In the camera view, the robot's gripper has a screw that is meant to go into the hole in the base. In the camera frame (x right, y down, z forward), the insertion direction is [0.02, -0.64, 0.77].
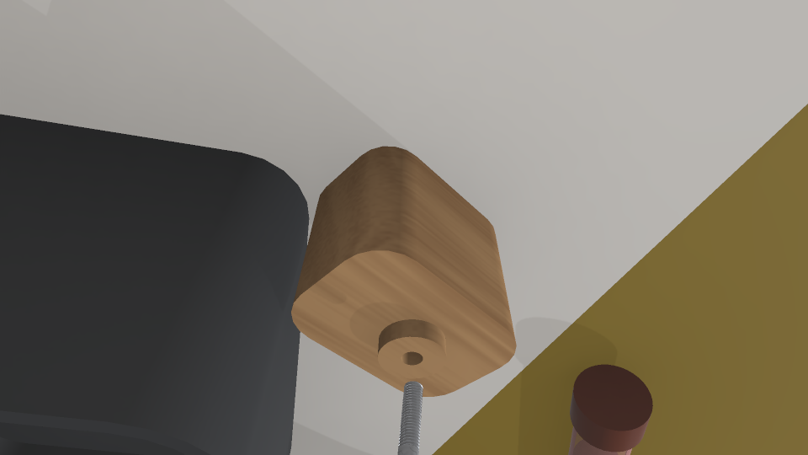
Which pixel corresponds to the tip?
(413, 386)
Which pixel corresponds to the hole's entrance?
(412, 358)
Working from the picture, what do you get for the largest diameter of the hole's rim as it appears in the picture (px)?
22
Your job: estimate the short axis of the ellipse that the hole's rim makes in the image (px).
13
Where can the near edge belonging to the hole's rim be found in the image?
(412, 351)
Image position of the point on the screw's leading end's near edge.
(413, 380)
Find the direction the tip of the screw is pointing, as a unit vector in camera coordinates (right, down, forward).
[0.08, -0.55, 0.83]
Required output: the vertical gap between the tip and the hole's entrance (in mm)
5
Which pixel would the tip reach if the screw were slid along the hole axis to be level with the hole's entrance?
(413, 358)
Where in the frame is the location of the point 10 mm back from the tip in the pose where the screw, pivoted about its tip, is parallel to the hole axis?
(413, 449)
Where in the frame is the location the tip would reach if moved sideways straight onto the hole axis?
(411, 386)
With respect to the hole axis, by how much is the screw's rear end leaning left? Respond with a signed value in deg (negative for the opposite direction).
+4
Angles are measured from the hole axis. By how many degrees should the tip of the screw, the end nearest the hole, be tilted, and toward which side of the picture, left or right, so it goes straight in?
4° to the left
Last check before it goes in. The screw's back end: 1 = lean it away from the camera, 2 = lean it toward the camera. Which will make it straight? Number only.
1
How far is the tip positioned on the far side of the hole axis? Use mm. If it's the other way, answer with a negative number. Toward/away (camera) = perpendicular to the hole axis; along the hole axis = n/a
0
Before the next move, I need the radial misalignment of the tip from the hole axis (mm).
0
